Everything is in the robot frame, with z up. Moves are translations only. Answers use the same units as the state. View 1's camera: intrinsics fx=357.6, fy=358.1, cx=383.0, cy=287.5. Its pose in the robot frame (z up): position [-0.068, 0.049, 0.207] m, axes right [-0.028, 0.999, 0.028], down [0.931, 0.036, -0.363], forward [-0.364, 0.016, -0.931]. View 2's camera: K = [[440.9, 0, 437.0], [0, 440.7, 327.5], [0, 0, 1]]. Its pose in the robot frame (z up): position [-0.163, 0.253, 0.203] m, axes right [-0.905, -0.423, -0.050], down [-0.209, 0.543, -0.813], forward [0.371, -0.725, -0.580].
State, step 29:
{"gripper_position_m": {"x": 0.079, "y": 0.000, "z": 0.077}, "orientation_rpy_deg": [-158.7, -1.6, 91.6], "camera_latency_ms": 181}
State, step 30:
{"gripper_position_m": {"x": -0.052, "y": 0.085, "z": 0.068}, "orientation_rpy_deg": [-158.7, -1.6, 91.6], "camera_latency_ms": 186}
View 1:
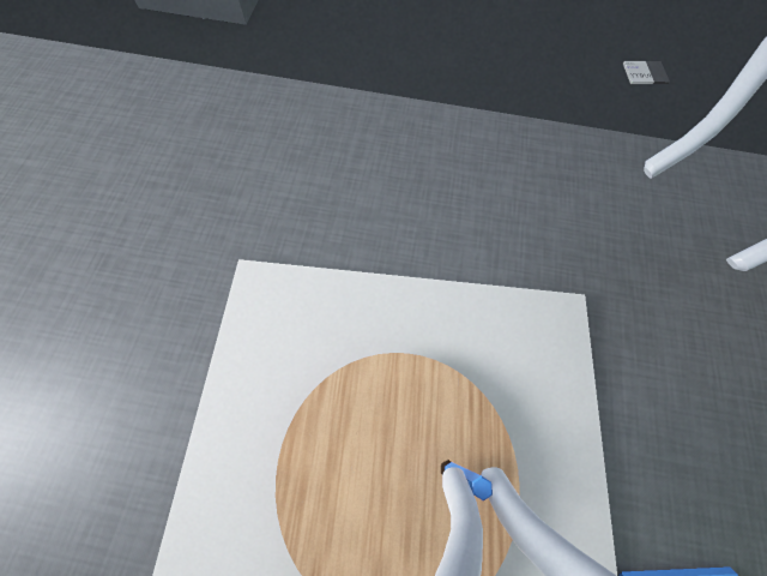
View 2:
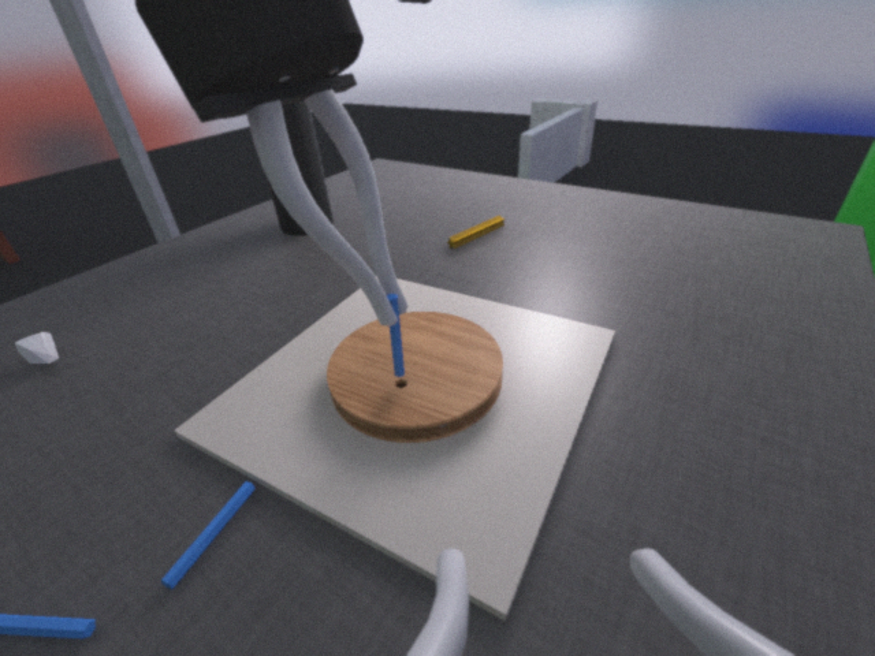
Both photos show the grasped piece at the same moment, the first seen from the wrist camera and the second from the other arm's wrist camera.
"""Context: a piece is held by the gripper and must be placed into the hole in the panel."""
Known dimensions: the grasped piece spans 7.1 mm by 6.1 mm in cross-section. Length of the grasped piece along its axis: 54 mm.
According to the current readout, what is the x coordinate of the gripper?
-0.052 m

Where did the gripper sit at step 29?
{"x": 0.079, "y": 0.000, "z": 0.077}
